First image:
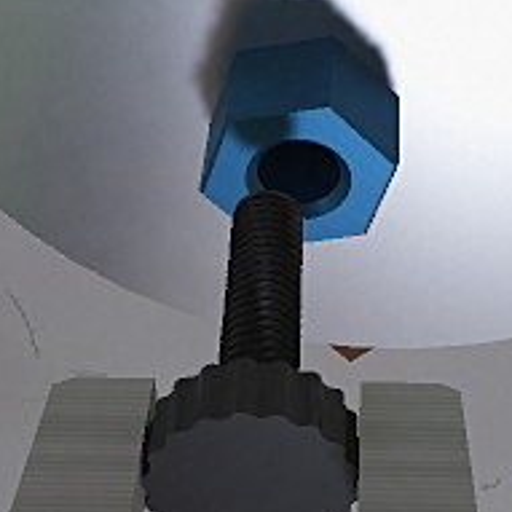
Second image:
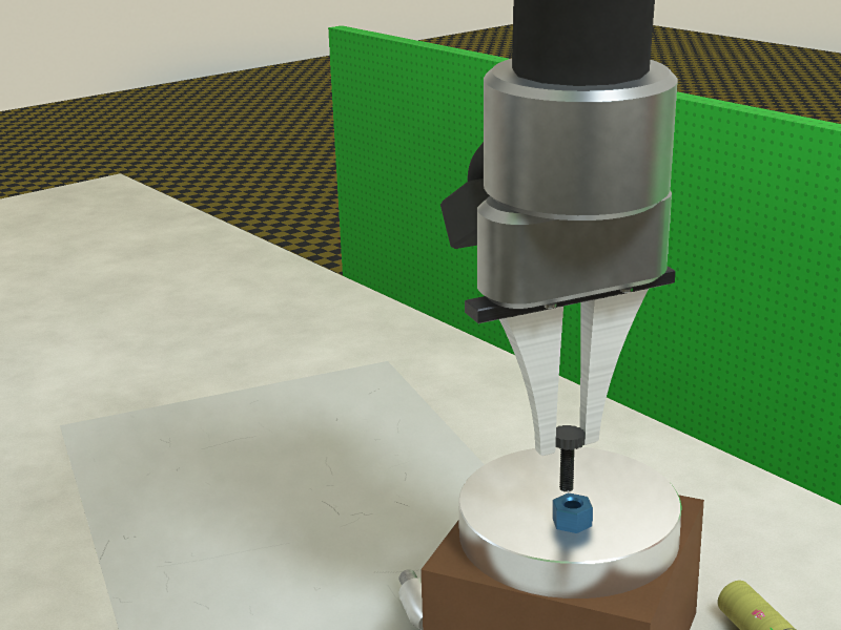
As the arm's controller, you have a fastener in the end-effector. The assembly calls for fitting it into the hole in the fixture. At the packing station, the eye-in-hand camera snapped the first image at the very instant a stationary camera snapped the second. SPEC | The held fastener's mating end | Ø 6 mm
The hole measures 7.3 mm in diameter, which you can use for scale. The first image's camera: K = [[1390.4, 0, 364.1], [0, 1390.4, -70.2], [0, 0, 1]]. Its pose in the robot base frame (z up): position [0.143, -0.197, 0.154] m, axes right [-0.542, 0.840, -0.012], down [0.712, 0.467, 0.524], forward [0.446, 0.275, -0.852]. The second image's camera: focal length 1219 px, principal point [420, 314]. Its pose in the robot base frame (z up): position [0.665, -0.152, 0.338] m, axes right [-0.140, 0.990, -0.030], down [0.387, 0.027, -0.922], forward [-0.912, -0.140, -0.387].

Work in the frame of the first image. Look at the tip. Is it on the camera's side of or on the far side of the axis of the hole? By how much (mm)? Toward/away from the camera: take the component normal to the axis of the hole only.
camera's side, 1.7 mm
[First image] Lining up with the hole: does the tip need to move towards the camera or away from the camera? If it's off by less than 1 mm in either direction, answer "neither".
away
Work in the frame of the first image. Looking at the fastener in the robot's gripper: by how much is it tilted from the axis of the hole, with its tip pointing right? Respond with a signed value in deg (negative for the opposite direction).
-1
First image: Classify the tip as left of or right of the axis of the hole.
left
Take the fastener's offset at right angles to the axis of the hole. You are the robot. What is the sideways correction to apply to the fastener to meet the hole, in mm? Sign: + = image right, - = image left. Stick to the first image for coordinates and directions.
+2.2 mm
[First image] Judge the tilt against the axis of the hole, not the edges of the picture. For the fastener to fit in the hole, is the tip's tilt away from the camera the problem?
Yes
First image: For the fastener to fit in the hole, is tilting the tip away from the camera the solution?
No
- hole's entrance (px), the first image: [298, 179]
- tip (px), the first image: [268, 215]
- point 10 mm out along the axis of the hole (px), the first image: [291, 264]
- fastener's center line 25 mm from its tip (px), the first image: [252, 469]
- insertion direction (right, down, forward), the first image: [0.01, -0.52, 0.85]
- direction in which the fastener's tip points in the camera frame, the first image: [-0.02, -0.50, 0.87]
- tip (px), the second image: [566, 488]
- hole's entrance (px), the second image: [572, 502]
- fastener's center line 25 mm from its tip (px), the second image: [567, 435]
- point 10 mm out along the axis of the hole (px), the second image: [573, 482]
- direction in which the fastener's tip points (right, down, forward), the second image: [0.02, 0.94, 0.35]
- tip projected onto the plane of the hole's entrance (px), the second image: [566, 502]
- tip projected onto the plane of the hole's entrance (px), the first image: [273, 163]
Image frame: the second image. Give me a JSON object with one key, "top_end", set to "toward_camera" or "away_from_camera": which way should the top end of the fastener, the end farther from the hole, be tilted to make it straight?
{"top_end": "toward_camera"}
